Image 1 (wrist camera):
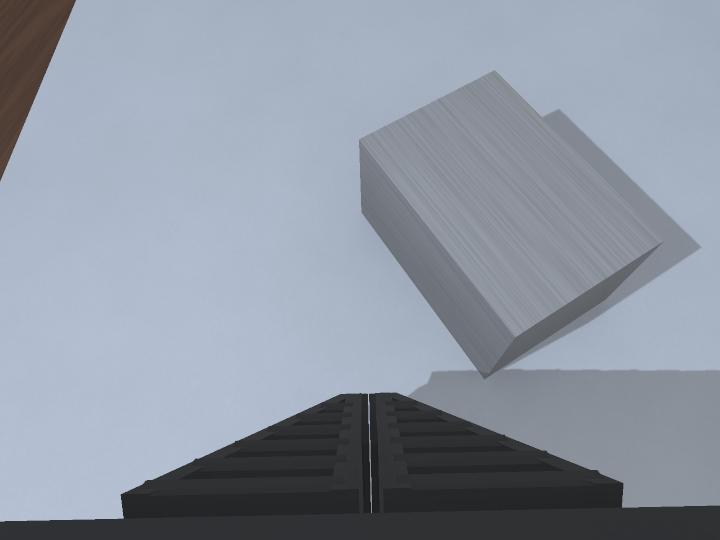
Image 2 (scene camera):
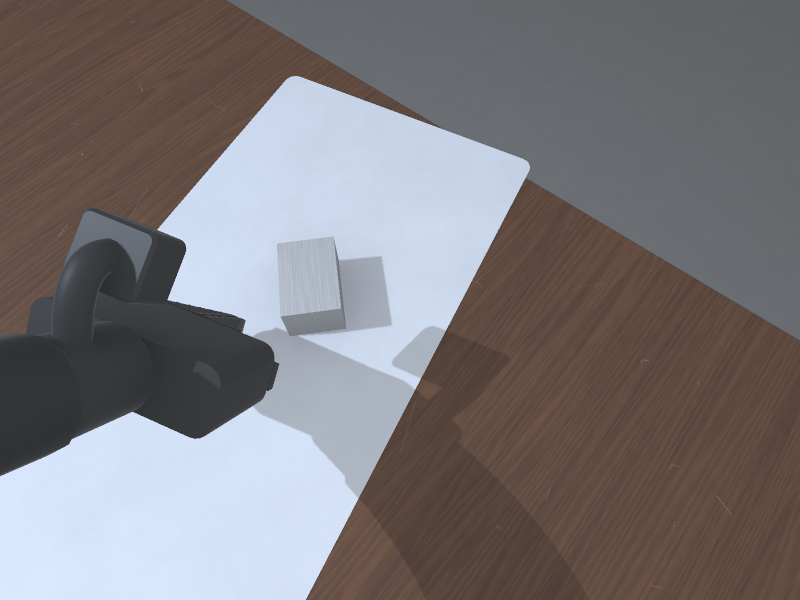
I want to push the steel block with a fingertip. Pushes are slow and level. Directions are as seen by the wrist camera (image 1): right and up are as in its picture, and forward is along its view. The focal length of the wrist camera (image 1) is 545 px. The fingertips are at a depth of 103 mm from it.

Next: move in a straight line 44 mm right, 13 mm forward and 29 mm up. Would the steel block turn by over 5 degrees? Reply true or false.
true

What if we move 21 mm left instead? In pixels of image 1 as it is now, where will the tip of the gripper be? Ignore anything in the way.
(257, 428)

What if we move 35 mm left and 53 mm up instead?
(185, 146)
